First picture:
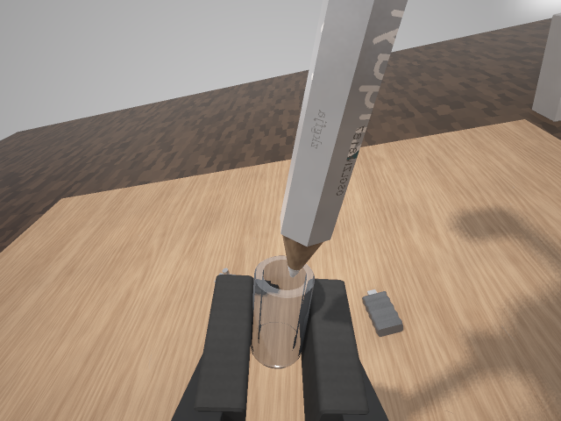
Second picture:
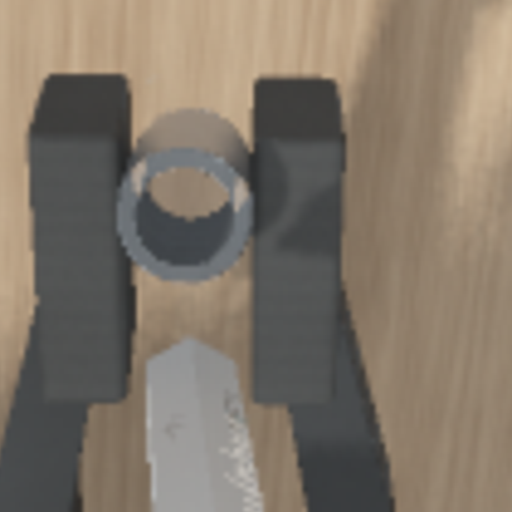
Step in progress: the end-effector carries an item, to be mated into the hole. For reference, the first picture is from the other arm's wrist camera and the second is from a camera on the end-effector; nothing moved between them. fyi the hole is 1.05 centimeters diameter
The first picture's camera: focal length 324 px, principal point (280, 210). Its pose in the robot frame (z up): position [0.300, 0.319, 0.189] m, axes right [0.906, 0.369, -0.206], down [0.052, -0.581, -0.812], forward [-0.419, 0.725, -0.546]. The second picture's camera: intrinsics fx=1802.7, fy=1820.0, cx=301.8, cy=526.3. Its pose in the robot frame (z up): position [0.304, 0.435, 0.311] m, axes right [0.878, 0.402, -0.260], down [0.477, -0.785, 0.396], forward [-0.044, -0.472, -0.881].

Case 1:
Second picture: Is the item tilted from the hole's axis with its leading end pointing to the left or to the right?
Left
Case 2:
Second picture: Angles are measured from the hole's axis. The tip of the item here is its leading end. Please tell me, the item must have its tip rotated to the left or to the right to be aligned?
To the right.
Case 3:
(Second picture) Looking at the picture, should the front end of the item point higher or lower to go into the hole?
lower
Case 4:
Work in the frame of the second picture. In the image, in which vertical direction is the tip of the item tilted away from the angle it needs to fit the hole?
Up
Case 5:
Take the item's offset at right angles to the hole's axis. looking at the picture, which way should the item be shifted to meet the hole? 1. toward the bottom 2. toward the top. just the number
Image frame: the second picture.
2
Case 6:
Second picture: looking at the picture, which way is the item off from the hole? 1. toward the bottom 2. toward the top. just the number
1
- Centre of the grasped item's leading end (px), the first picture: (292, 275)
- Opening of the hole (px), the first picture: (284, 274)
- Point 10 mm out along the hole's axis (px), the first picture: (288, 239)
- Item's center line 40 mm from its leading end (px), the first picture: (350, 49)
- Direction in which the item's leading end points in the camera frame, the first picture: [-0.16, 0.81, 0.56]
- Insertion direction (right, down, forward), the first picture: [-0.08, 0.85, 0.51]
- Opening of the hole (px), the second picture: (184, 217)
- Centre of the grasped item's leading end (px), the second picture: (184, 342)
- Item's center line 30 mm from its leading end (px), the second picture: (199, 461)
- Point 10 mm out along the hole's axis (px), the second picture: (181, 239)
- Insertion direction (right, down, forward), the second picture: [-0.03, -0.37, 0.93]
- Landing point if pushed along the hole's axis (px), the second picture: (187, 317)
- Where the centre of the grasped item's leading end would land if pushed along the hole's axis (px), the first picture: (287, 309)
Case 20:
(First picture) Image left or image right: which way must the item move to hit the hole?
Image left
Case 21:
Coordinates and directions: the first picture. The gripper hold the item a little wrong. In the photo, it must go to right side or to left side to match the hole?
Left side
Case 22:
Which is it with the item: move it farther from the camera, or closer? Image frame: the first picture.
Move it farther from the camera, 10.6 mm.
